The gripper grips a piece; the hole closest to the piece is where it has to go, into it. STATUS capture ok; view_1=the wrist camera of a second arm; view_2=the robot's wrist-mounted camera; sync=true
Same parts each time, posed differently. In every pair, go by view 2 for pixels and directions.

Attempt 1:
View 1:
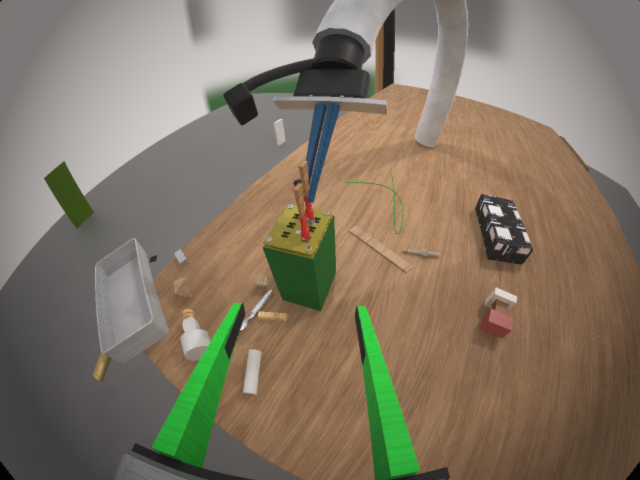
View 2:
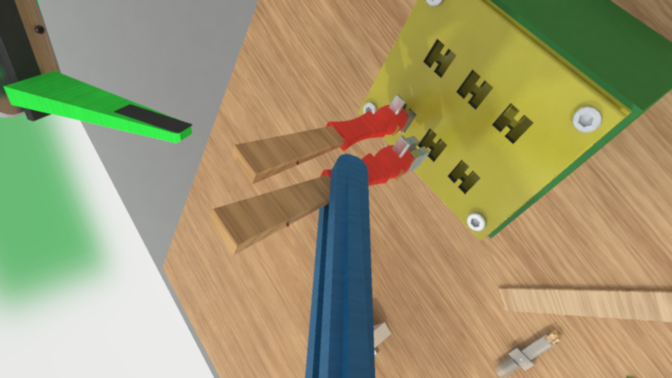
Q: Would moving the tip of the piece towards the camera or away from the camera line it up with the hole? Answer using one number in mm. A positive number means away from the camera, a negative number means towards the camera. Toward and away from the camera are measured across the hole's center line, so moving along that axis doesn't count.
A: 0.0
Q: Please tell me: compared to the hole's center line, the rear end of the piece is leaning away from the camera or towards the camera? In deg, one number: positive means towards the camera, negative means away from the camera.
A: 0.0
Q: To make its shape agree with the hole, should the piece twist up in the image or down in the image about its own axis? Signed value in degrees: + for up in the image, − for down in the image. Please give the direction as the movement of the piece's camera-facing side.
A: 0.0
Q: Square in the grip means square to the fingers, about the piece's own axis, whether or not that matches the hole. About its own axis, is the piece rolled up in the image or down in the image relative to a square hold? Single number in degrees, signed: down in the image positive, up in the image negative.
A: 0.0

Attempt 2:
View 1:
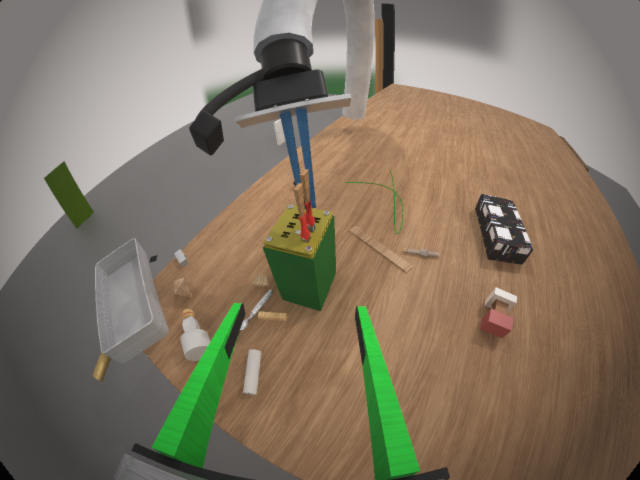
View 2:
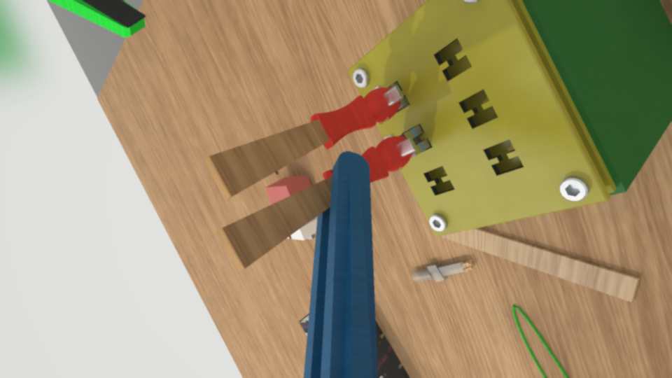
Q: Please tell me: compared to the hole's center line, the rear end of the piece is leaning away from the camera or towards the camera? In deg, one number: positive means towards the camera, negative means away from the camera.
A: 0.0
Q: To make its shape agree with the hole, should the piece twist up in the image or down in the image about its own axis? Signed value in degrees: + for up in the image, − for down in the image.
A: 0.0
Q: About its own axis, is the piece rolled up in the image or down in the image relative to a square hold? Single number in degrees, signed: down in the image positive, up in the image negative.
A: 23.9

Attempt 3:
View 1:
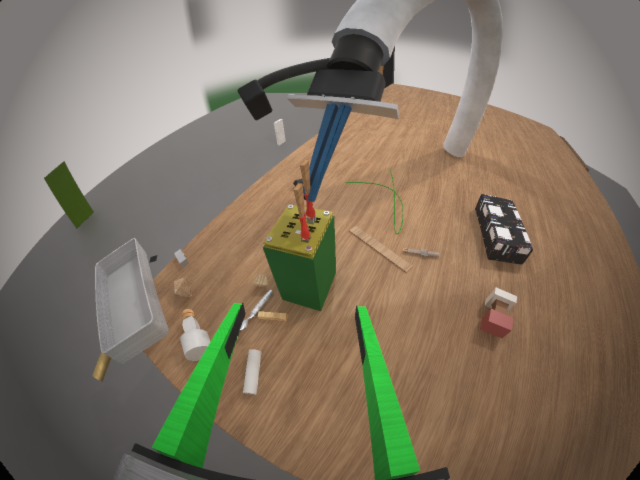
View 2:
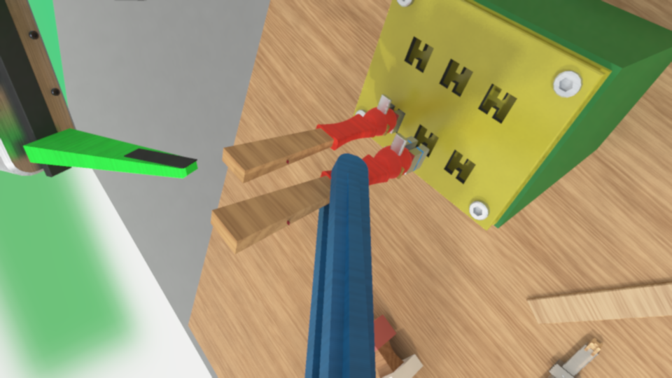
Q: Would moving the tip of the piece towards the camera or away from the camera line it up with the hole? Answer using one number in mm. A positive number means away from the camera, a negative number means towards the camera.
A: 1.8
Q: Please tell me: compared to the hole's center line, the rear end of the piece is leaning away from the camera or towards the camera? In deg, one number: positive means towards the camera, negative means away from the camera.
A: 0.0
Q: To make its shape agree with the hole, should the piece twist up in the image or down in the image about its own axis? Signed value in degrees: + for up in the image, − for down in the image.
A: 0.6
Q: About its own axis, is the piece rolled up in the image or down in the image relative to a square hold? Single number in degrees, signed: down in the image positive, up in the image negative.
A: -8.8
